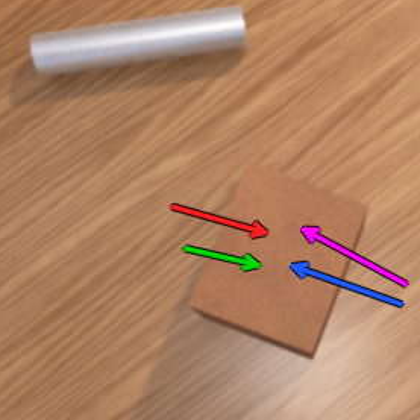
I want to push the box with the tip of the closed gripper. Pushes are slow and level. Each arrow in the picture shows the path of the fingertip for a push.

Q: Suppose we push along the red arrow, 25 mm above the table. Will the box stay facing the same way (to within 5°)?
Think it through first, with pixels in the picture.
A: The push goes from (172, 206) to (265, 232).
In the picture, it goes mostly right.
The center of mass is at (282, 264).
The push's line passes above the center of mass.
Pushing right, above the center of mass, turns it clockwise.
Answer: No
